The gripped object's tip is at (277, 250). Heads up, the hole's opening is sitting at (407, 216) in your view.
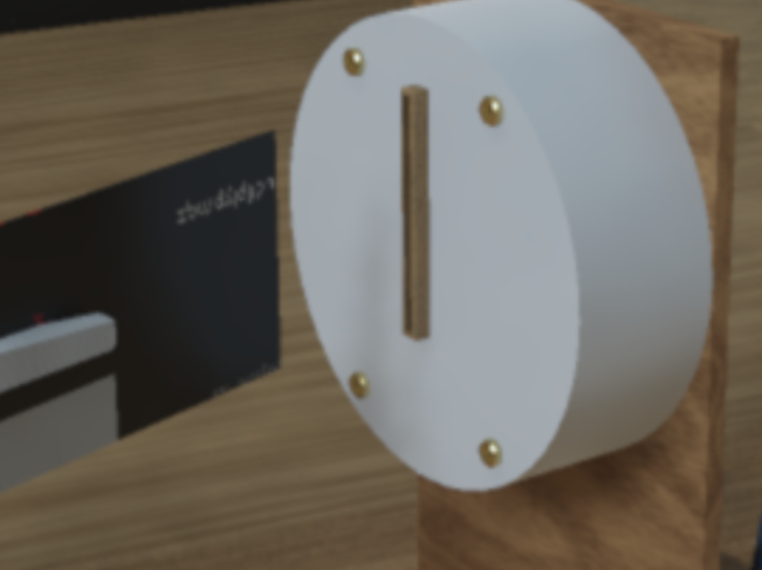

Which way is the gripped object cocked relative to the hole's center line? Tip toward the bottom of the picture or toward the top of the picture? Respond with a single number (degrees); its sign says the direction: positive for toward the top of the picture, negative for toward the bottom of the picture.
6
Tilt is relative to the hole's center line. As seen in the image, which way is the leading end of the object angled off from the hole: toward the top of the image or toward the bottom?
top
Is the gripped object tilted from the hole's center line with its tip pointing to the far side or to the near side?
Far side
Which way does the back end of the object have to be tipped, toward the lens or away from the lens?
Away from the lens
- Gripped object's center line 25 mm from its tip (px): (199, 281)
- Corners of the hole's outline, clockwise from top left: (402, 94), (409, 96), (411, 334), (405, 331)
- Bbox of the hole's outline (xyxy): [402, 94, 411, 334]
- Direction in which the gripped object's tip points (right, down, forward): [0.62, -0.29, 0.73]
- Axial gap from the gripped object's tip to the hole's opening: 34.8 mm
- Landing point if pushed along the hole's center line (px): (408, 219)
